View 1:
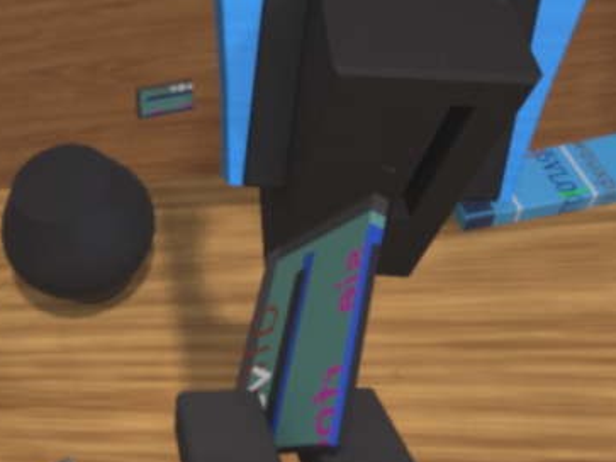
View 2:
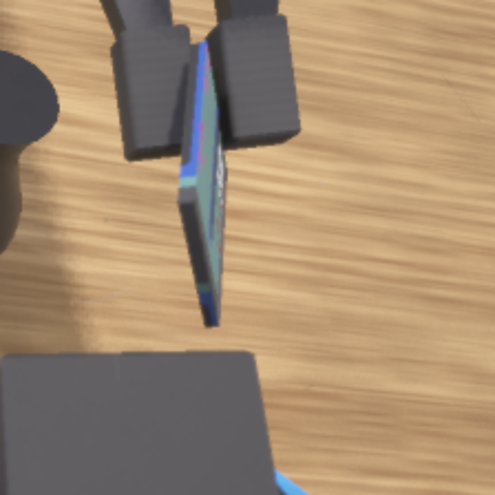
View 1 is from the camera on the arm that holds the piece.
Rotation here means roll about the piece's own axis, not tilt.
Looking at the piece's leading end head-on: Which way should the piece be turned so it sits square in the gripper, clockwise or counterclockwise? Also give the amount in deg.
clockwise, 19 degrees
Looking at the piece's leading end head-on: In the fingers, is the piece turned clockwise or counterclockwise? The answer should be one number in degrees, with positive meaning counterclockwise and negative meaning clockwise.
19
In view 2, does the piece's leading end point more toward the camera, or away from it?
toward
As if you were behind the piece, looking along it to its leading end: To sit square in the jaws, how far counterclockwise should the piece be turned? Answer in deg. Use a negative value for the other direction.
19
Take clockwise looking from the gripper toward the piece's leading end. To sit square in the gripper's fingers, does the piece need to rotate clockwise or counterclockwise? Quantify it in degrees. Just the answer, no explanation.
counterclockwise, 19 degrees
